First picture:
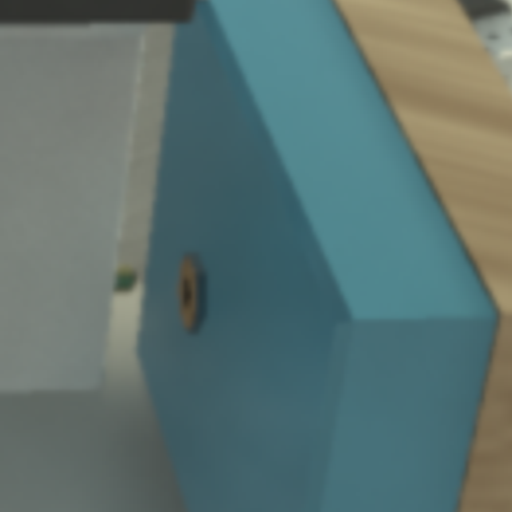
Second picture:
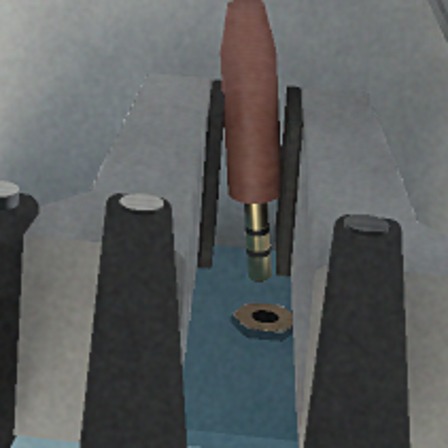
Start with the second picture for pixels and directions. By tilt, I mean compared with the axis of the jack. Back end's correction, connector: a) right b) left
a
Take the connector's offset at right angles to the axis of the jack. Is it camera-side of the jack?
Yes.
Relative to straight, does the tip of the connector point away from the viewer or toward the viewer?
away
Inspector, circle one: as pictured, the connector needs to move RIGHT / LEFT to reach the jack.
Right
